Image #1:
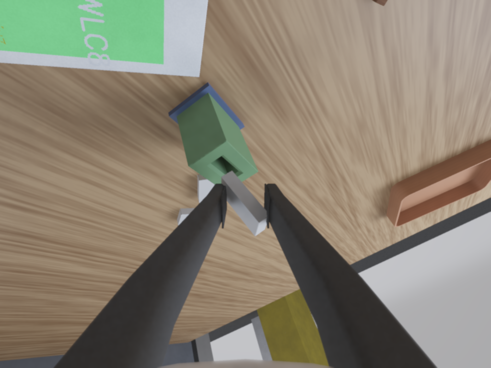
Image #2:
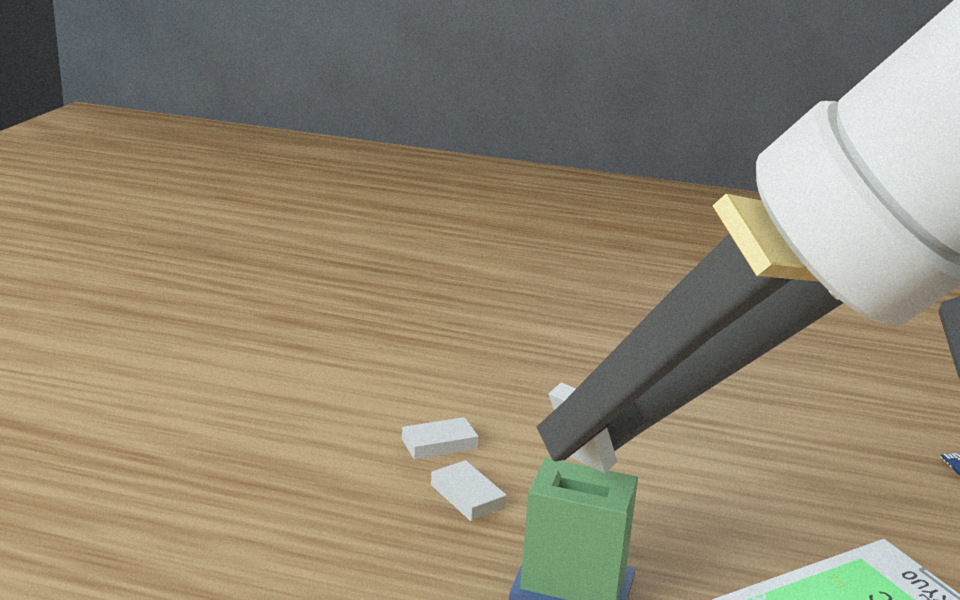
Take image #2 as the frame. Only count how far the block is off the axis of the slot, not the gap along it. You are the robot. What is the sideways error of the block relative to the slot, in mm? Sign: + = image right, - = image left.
+2 mm

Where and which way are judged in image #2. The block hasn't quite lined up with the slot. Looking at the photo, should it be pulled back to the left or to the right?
It should be pulled back to the left.

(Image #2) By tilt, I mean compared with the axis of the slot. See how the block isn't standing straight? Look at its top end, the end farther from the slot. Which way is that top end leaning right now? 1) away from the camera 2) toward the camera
2

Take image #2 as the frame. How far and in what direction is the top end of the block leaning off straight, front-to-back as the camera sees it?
11° toward the camera

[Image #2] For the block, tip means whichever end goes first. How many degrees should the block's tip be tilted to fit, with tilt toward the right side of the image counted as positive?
-18°

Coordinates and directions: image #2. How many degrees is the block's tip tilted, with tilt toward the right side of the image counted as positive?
18°

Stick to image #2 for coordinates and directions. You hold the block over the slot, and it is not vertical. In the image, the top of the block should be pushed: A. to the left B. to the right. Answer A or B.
B

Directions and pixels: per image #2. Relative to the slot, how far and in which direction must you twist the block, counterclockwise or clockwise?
Twist it 32° counterclockwise.

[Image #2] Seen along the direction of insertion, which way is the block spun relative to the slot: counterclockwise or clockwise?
It's spun clockwise.

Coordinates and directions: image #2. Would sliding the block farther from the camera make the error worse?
Yes
